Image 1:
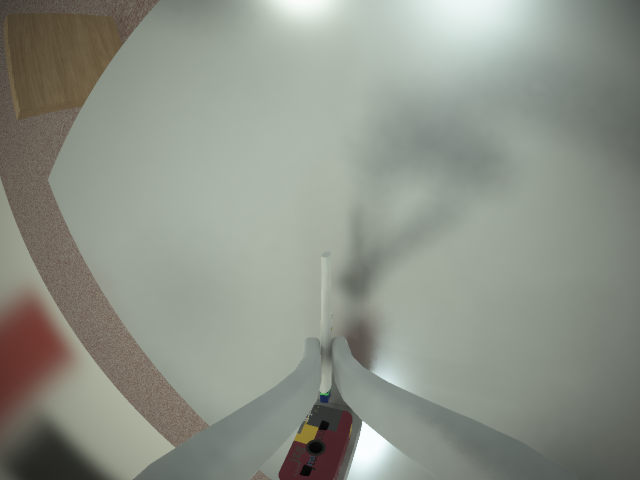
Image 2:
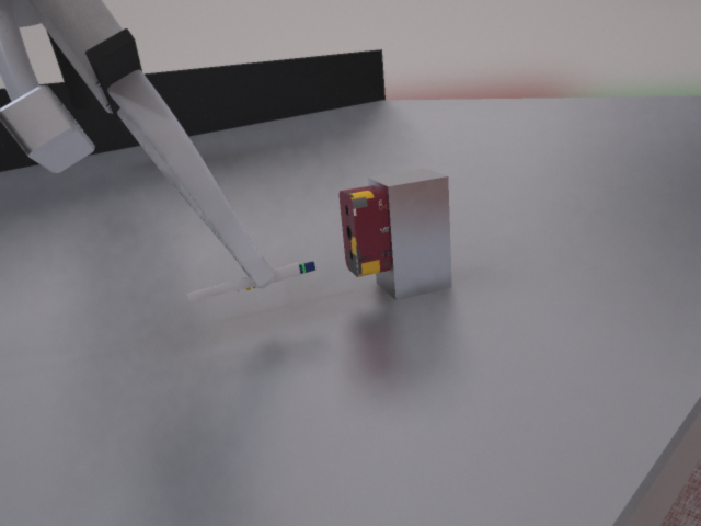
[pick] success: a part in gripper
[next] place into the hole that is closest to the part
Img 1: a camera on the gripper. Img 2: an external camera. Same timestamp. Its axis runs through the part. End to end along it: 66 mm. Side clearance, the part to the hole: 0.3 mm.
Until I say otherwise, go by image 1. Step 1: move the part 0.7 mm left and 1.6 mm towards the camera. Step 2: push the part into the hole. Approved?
No. Tilt the part's back end 2.9° towards the camera, pivoting on its tip. Then make that move, and guide it straight in.
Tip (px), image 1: [325, 398]
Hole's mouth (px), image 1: [324, 425]
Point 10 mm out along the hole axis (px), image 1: [324, 415]
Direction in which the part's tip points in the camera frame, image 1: [0.01, 0.93, 0.37]
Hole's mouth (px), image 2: [351, 254]
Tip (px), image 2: [314, 265]
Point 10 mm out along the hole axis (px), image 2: [333, 258]
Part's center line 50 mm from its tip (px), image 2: [220, 289]
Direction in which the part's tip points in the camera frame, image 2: [0.93, -0.24, 0.26]
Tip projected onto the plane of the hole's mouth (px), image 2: [351, 257]
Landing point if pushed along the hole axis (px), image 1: [325, 422]
